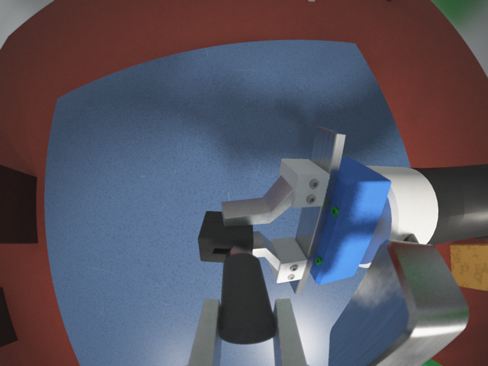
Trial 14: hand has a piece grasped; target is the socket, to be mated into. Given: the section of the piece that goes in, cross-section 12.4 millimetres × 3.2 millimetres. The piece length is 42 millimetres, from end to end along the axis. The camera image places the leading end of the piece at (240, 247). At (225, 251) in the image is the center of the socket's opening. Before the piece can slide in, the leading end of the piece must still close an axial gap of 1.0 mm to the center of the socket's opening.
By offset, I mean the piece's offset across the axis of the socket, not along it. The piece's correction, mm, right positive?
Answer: -6.5 mm
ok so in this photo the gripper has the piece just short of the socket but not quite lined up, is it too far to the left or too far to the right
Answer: too far to the right
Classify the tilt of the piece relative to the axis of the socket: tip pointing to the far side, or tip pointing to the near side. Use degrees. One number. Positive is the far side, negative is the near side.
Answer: -1
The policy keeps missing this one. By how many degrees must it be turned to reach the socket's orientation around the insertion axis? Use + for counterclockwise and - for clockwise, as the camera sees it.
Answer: 14°
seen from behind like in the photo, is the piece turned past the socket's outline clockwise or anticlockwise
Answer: clockwise
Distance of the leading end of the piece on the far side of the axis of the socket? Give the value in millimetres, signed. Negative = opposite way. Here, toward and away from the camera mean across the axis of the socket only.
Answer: -4.5
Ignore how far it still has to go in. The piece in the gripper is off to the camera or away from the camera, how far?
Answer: To the camera, 4.5 mm.
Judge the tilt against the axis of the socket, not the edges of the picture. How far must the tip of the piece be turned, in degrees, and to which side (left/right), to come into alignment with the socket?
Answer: 5 degrees, right
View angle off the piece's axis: 42°
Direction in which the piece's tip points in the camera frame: [-0.08, -0.44, 0.89]
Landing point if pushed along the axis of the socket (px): (240, 245)
